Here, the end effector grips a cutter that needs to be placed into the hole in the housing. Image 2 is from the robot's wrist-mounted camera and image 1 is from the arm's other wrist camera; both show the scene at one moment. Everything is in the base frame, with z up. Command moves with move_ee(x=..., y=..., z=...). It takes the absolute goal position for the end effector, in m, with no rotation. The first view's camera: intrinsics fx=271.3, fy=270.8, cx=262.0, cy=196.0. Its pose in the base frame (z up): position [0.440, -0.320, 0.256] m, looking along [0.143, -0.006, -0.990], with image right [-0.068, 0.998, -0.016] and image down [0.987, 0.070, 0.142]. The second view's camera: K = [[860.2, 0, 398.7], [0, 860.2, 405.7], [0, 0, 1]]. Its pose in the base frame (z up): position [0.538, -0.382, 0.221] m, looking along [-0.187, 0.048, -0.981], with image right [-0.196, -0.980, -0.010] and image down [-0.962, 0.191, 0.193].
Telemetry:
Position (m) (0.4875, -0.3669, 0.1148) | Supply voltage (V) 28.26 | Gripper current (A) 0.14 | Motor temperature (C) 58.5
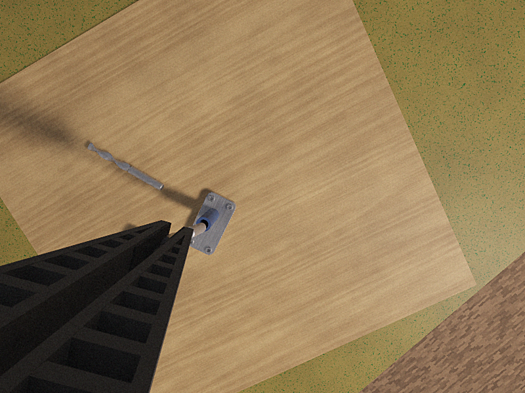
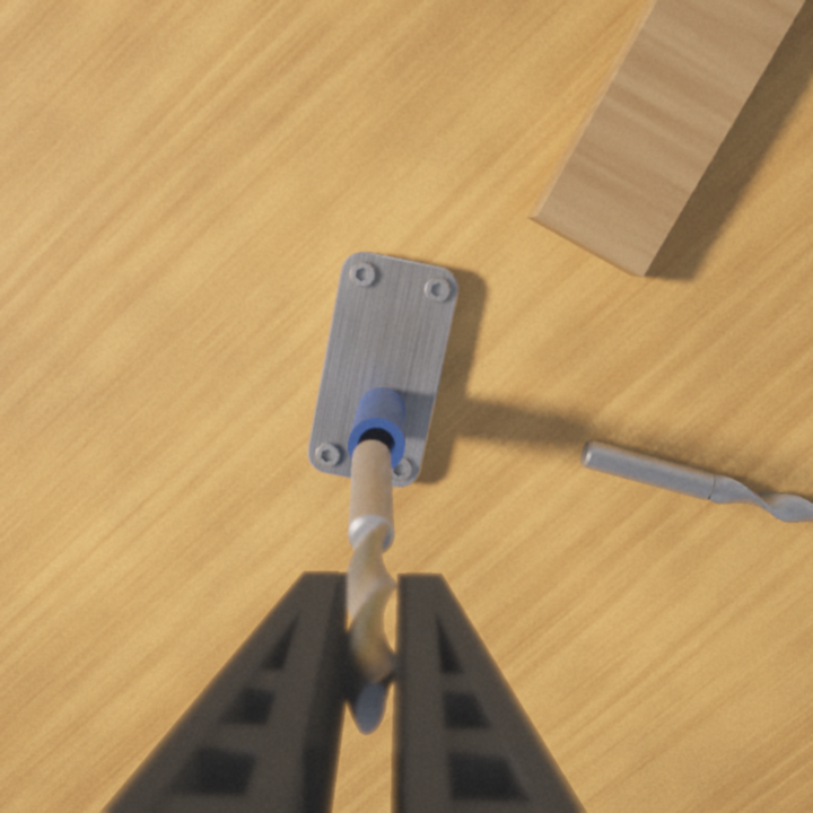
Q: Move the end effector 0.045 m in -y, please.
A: move_ee(x=0.4875, y=-0.4119, z=0.1148)
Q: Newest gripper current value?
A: 0.14 A
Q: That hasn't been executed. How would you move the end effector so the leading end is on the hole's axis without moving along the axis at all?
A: move_ee(x=0.4873, y=-0.3675, z=0.1148)
